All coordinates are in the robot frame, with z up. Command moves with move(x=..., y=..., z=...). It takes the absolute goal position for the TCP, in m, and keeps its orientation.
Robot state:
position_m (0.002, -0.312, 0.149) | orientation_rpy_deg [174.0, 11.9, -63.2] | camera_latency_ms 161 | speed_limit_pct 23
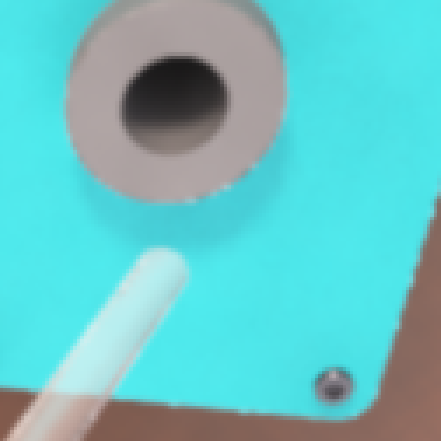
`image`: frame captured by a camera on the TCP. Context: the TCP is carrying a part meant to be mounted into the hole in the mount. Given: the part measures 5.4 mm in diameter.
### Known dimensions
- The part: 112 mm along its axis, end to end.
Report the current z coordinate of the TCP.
0.149 m

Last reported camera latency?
161 ms
